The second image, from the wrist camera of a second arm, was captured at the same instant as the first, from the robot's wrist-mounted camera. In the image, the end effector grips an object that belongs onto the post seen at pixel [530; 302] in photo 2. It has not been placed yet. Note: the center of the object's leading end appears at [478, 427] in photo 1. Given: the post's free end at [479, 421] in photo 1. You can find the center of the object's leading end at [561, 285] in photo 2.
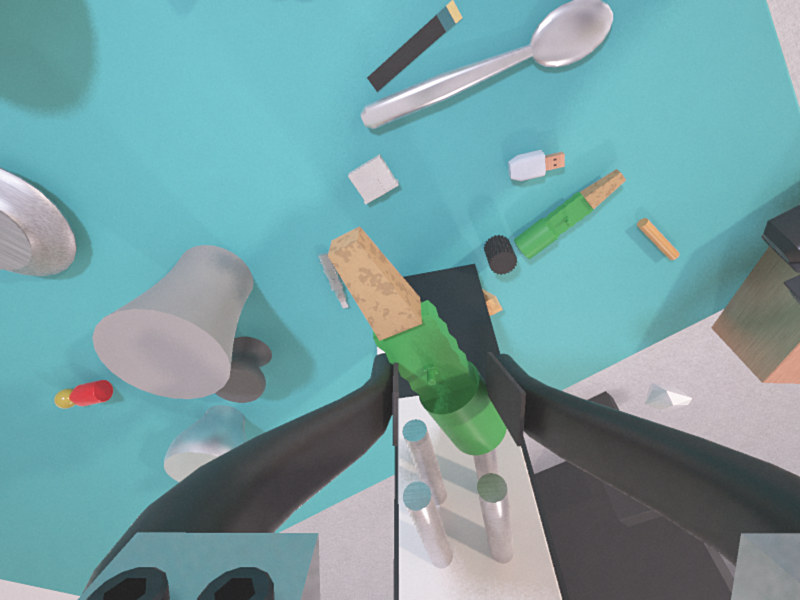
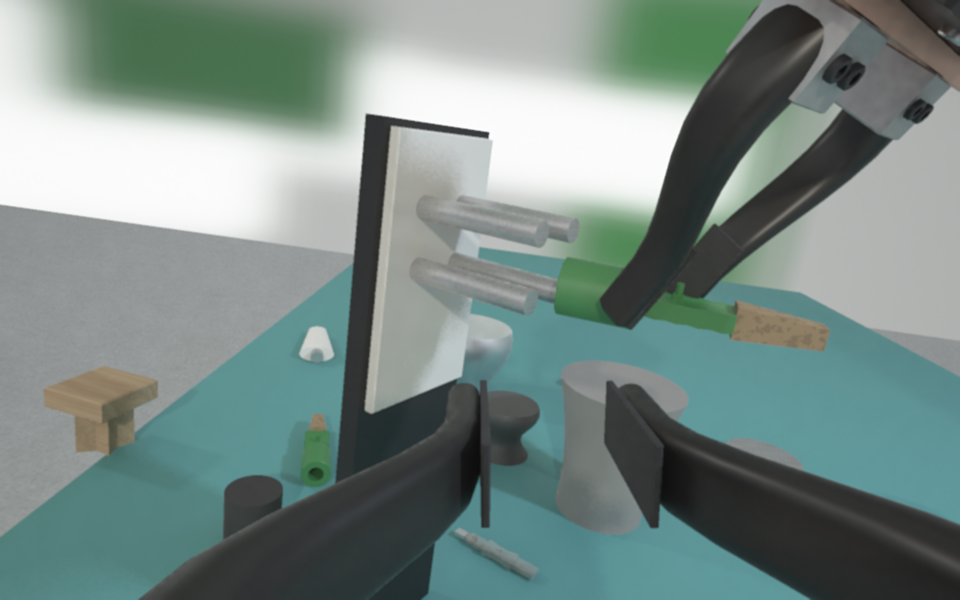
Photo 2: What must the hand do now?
Tilt the object's back end 4.3° toward the bottom of the picture and 15.4° toward the viewer, pivoting on its leading end. Move the object 8 mm toward the bottom of the picture and 1 mm away from the viewer. Then push it straight on.

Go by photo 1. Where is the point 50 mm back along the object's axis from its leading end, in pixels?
[401, 320]

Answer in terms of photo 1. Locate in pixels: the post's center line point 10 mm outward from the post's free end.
[476, 403]

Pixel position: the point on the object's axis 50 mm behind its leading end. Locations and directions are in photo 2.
[730, 318]

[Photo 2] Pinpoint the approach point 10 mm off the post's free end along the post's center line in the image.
[558, 311]

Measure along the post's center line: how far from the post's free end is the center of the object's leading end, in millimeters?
9 mm

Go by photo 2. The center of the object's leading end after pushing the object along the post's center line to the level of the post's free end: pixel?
[536, 278]

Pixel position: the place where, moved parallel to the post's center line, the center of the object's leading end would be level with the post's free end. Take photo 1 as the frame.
[481, 443]
